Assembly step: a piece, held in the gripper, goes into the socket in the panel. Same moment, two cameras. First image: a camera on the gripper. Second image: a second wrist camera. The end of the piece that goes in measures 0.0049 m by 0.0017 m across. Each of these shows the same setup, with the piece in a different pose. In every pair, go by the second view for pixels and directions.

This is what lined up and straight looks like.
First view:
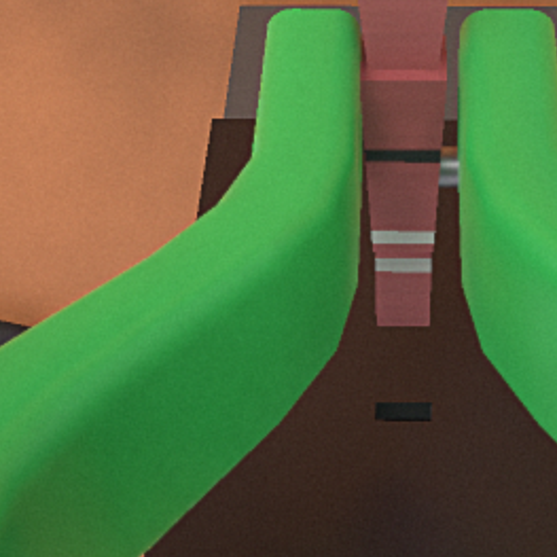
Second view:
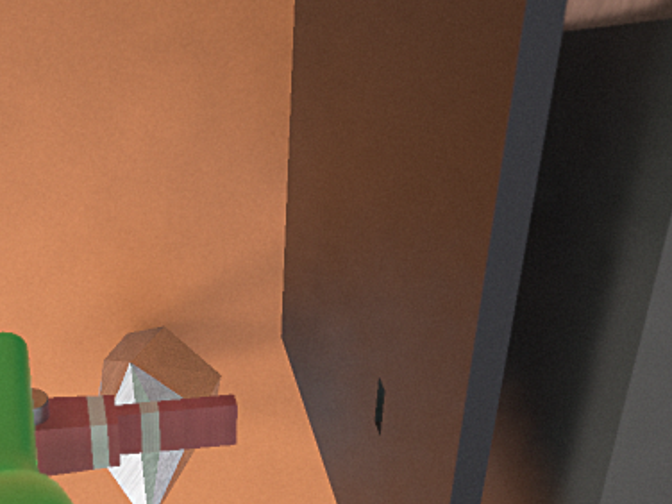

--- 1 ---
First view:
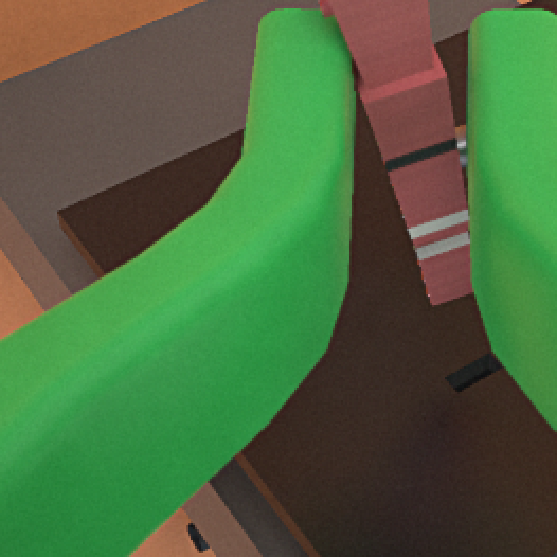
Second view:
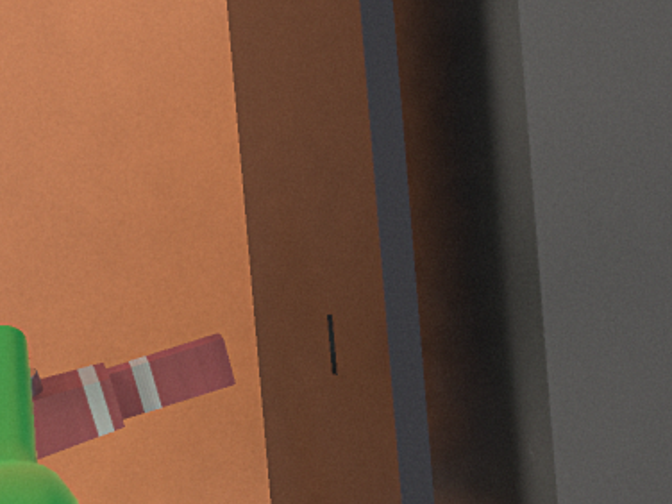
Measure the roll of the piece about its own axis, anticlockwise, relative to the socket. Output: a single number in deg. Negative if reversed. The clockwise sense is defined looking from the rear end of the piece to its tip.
-20
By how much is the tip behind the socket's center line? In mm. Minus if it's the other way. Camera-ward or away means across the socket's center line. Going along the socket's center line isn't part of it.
2.9
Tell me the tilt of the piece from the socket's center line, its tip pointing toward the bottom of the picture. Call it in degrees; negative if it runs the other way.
-12

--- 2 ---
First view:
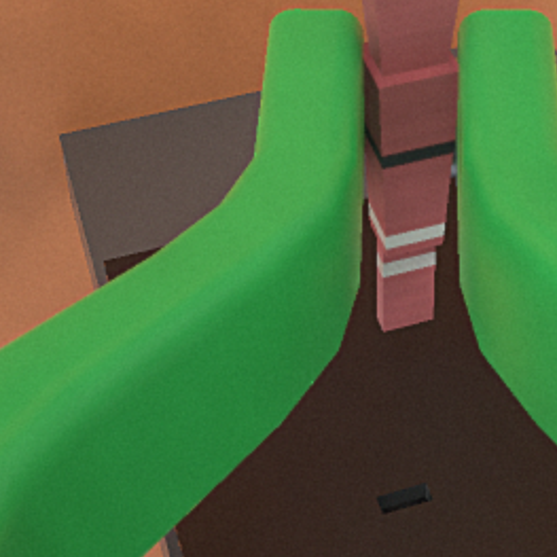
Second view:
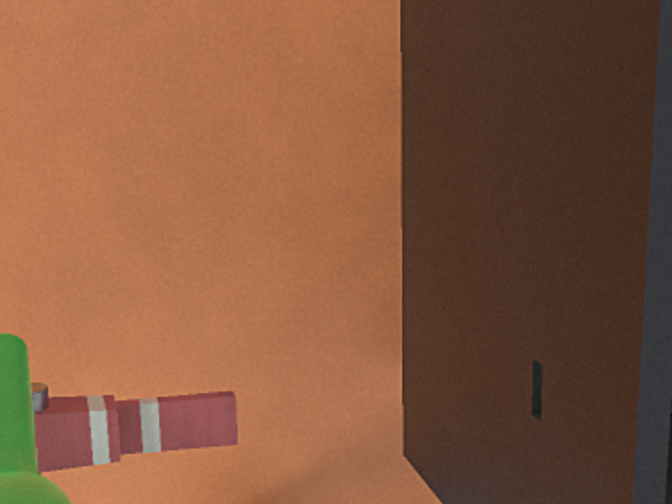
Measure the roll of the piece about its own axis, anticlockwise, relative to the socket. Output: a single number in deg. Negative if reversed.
0
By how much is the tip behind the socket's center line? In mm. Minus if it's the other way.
0.0
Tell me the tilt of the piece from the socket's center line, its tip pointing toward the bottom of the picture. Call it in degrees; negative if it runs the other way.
0
